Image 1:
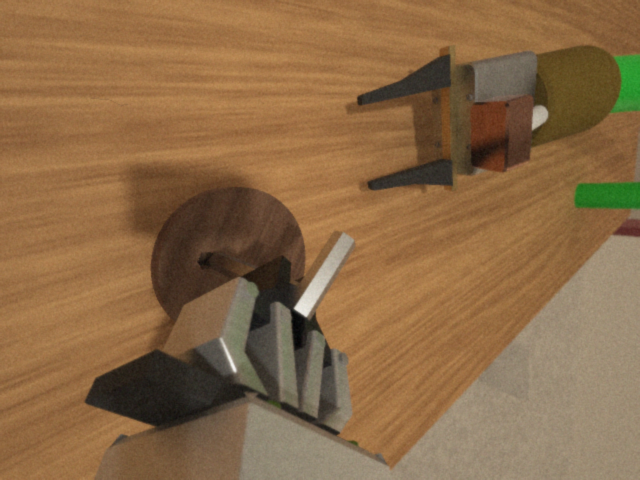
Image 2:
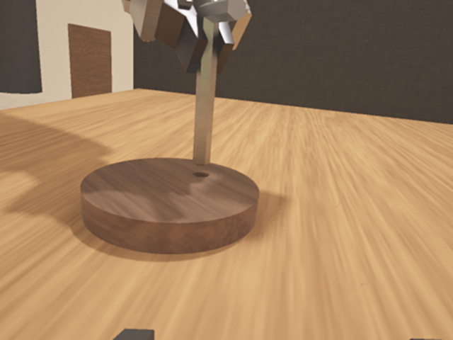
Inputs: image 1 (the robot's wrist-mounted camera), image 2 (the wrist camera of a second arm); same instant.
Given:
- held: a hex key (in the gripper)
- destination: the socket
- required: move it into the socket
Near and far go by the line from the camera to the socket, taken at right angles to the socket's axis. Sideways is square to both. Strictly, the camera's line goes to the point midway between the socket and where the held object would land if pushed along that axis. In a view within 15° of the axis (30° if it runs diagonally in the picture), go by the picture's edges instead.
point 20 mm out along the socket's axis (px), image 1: (222, 267)
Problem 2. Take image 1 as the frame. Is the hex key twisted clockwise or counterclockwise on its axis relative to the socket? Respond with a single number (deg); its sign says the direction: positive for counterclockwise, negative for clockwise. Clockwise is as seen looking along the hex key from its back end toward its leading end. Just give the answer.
-13.6
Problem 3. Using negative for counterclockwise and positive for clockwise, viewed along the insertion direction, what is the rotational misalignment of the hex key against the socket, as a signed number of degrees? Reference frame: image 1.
+13.6°
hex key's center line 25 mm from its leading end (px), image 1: (238, 270)
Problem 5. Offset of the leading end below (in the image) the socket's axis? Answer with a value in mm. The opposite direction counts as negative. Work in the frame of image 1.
-1.9
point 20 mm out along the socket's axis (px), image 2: (203, 139)
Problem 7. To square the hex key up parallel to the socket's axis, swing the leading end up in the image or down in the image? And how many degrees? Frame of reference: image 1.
1.0° down
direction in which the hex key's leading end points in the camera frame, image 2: [-0.08, 0.95, 0.31]
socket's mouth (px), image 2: (201, 174)
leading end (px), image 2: (201, 163)
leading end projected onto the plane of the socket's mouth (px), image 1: (211, 258)
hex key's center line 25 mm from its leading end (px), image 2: (203, 118)
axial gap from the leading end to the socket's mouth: 7.2 mm
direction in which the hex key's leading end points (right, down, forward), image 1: [-0.63, -0.13, 0.77]
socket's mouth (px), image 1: (207, 260)
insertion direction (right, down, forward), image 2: [-0.09, 0.94, 0.32]
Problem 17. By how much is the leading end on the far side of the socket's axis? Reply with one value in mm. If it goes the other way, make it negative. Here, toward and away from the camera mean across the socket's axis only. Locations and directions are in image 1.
1.9
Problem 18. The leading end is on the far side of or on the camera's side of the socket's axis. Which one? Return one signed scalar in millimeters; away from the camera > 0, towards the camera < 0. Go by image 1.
1.9
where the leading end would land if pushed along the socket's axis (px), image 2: (200, 175)
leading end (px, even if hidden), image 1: (217, 260)
